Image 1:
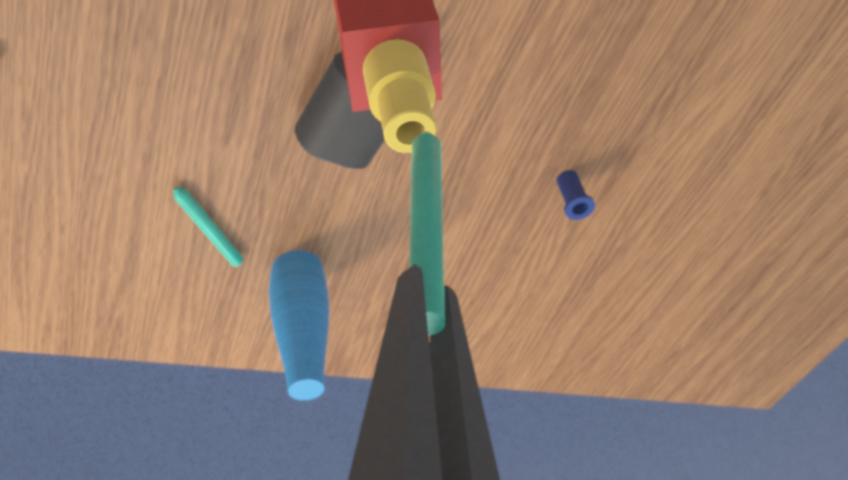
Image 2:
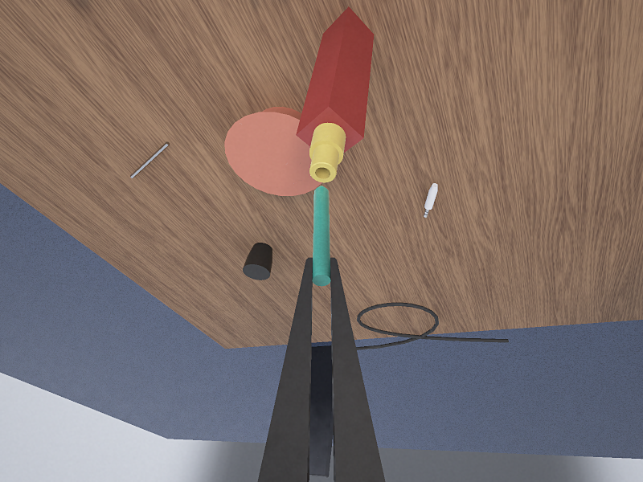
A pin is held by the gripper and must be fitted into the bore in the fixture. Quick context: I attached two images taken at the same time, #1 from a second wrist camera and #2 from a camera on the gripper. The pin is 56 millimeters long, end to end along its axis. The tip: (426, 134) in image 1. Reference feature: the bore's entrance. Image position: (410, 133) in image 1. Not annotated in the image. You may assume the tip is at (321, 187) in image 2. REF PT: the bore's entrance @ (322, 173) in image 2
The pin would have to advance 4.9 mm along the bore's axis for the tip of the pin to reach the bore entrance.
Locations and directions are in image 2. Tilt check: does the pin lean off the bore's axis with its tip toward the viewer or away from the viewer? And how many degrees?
away, 7°
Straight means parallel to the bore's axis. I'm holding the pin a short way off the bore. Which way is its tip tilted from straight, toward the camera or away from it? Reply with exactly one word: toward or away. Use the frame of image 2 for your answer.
away
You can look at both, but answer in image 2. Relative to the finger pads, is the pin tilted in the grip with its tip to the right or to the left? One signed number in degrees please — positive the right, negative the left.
0
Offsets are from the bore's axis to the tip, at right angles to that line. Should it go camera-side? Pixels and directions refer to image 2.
Yes.
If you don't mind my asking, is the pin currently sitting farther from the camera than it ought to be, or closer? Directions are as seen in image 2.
farther
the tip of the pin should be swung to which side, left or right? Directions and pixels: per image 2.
right
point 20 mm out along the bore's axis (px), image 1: (424, 189)
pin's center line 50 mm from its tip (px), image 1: (426, 300)
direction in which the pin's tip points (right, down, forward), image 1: [0.00, -0.71, 0.70]
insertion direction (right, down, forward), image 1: [-0.17, -0.71, 0.68]
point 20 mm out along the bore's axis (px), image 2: (317, 204)
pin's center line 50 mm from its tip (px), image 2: (321, 268)
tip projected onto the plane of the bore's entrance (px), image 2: (322, 179)
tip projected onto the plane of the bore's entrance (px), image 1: (423, 121)
